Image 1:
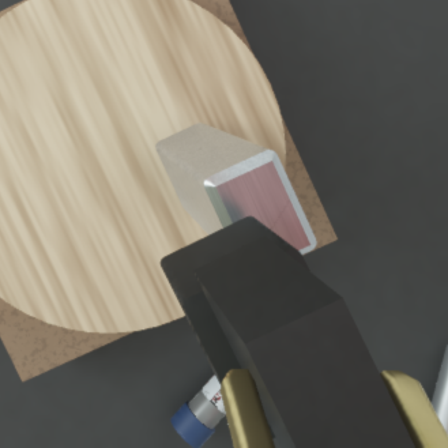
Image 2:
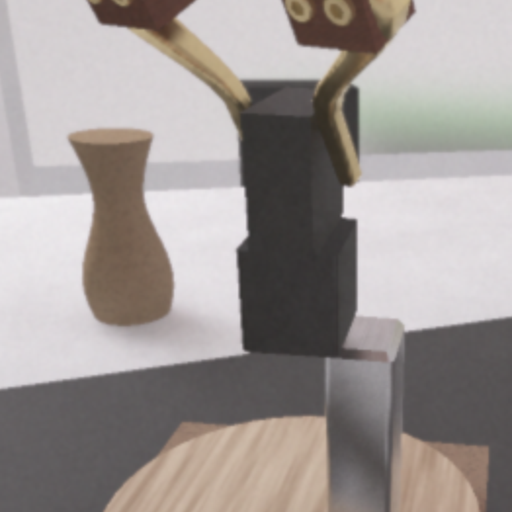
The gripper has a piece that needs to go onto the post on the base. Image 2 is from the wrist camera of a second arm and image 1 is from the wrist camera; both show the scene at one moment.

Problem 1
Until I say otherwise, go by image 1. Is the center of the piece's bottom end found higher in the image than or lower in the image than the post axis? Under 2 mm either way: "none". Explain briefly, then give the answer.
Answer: Leading end at (235, 297), post at (263, 215)
Gap along the axis ≈ 5.0 mm
Pushed straight on, it lands at (228, 289)
Its miss has a component of 73.7 px toward the bottom of the picture
Scale that way ≈ 4.5 px/mm
Offset = 73.7 / 4.5 = 16.4 mm
So: Lower
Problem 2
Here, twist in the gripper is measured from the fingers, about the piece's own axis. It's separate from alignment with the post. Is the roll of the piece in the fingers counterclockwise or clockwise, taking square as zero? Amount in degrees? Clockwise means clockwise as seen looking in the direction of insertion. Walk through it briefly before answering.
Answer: Across its leading end, its midline runs from (187, 320) to (283, 274)
Square in the fingers, that would run from (182, 297) to (288, 298)
So it's rolled about 27° counterclockwise
So: 27 deg counterclockwise
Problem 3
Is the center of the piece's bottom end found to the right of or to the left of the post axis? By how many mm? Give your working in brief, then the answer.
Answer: Leading end at (235, 297), post at (263, 215)
Gap along the axis ≈ 5.0 mm
Pushed straight on, it lands at (228, 289)
Its miss has a component of 33.0 px left
Scale that way ≈ 4.61 px/mm
Offset = 33.0 / 4.61 = 7.2 mm
So: 7.2 mm left
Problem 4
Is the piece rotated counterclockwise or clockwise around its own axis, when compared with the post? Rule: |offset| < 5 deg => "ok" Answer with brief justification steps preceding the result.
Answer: Across its leading end, its midline runs from (187, 320) to (283, 274)
Matched to the post, that would run from (187, 319) to (283, 275)
So it's rolled about 1° counterclockwise
So: ok
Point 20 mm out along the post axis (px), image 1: (298, 241)
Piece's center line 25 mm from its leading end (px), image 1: (277, 349)
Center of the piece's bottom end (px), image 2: (303, 329)
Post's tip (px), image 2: (366, 332)
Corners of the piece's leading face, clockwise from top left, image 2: (273, 303), (358, 308), (338, 359), (240, 352)
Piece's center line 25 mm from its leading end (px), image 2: (300, 229)
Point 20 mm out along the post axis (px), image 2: (367, 258)
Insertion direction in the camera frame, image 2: [-0.04, 0.91, 0.41]
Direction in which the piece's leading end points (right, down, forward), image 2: [-0.04, 0.91, 0.41]
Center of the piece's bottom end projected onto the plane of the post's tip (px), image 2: (303, 347)
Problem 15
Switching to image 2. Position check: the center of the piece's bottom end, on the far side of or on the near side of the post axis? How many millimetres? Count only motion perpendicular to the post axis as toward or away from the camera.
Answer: 8.7 mm to the near side
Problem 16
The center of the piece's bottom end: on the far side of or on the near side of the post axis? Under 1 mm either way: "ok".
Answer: Near side
